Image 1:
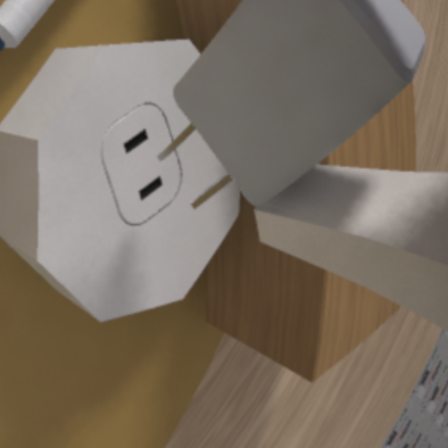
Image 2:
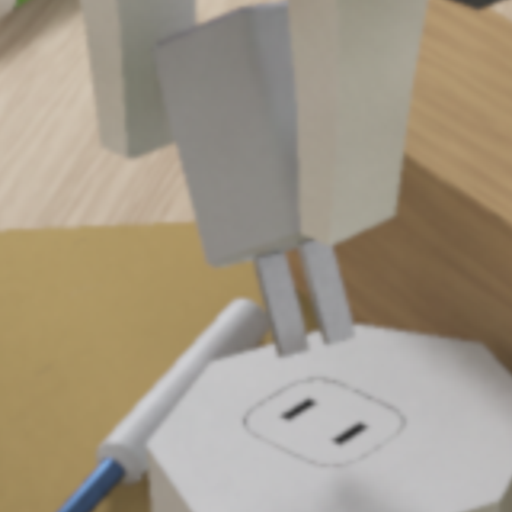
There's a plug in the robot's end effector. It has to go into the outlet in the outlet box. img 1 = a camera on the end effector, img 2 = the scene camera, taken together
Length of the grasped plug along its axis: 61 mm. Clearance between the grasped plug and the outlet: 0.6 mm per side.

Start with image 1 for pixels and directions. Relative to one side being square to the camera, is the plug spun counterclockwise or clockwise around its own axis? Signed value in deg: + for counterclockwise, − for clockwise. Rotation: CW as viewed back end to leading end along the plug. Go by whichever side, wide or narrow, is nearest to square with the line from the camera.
1.4
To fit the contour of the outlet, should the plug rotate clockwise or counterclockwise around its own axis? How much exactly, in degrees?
0.0°
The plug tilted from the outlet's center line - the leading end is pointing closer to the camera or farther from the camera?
Farther
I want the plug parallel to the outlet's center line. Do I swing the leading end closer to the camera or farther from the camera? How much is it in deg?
Closer, 11.0°
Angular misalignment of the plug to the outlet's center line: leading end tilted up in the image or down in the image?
Down
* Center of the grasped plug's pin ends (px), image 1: [182, 176]
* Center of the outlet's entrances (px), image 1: [143, 165]
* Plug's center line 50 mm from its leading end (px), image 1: [329, 30]
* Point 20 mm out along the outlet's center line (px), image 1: [196, 178]
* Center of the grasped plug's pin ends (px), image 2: [317, 348]
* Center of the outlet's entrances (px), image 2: [324, 421]
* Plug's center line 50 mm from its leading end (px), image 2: [245, 77]
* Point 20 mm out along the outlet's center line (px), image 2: [319, 327]
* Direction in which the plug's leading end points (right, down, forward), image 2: [0.27, 0.96, -0.07]
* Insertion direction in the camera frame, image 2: [-0.05, 0.90, 0.43]
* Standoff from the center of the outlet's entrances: 15.9 mm
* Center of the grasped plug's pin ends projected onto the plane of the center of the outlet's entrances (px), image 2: [321, 423]
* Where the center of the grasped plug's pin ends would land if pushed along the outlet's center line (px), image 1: [141, 166]
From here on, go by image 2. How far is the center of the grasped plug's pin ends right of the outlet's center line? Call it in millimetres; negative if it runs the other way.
-0.5
